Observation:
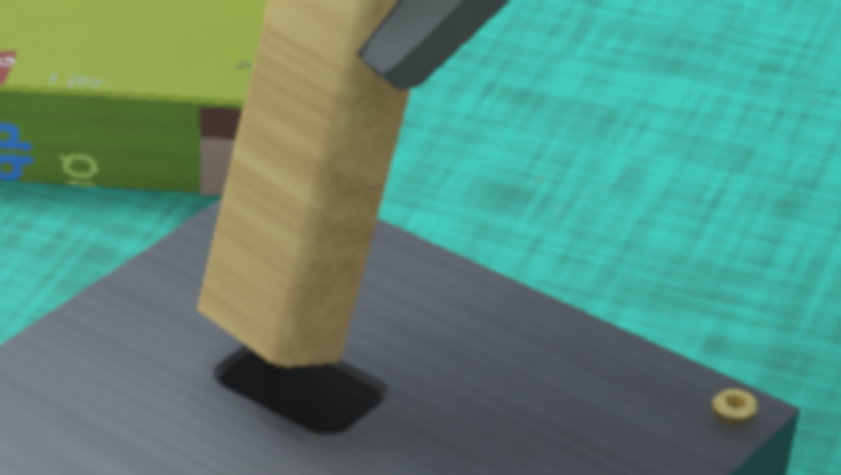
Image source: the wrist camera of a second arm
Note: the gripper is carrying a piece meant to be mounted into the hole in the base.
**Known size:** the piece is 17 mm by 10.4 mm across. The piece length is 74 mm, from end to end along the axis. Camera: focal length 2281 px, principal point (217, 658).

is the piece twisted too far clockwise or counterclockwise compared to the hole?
clockwise

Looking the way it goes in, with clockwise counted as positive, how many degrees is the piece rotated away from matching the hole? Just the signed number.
+15

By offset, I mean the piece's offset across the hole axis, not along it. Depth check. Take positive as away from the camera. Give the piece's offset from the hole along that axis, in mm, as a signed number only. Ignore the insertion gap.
+2.5

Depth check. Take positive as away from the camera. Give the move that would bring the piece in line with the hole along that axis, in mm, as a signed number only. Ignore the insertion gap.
-2.5

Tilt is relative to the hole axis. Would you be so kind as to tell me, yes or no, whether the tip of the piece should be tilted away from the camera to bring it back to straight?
Yes

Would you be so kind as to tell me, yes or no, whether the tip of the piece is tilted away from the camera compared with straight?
No

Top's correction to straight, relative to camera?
15° toward the camera.

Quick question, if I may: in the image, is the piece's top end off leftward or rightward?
It is off 13° rightward.

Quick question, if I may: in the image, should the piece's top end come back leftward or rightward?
It should come back 13° leftward.

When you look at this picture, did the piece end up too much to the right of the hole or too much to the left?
left

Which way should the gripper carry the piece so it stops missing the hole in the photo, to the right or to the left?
It should carry it to the right.
